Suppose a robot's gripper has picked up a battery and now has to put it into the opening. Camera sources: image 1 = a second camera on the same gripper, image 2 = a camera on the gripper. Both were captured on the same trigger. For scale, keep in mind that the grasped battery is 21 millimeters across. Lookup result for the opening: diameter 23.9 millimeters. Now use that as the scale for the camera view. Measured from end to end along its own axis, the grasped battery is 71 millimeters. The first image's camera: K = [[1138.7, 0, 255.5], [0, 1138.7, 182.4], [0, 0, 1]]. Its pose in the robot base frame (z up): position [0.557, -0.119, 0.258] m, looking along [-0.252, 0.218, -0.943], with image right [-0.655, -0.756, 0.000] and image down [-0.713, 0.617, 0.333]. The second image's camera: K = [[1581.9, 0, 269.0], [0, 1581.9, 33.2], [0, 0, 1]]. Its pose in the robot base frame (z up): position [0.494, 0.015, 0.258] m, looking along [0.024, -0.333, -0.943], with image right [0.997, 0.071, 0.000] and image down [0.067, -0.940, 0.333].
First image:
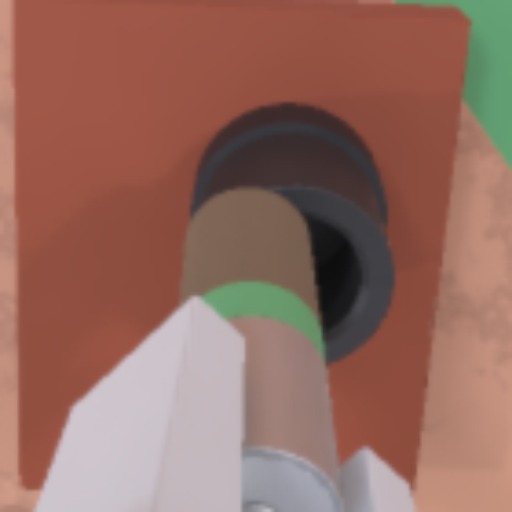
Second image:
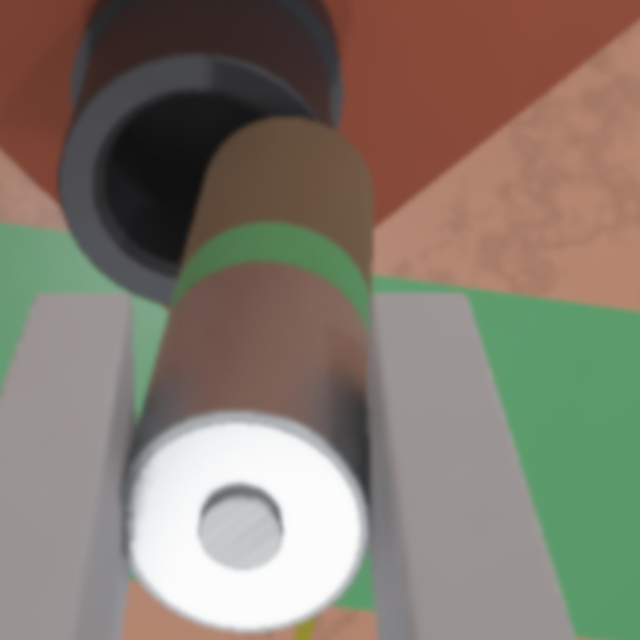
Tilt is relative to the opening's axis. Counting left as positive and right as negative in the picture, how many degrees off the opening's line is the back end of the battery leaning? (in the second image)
4°
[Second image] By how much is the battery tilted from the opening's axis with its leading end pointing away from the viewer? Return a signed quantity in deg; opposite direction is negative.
2
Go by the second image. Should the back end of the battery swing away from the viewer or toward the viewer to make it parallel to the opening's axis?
away
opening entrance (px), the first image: (293, 281)
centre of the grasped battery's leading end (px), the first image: (247, 243)
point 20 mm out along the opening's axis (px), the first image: (297, 334)
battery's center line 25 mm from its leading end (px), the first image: (248, 319)
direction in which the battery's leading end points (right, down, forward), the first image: [-0.02, -0.41, 0.91]
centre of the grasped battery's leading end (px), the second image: (289, 195)
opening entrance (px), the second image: (197, 187)
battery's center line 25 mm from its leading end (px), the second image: (276, 284)
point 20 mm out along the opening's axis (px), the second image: (190, 262)
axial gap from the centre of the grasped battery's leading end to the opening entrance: 2 mm
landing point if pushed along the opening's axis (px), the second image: (288, 188)
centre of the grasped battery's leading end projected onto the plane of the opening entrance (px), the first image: (247, 238)
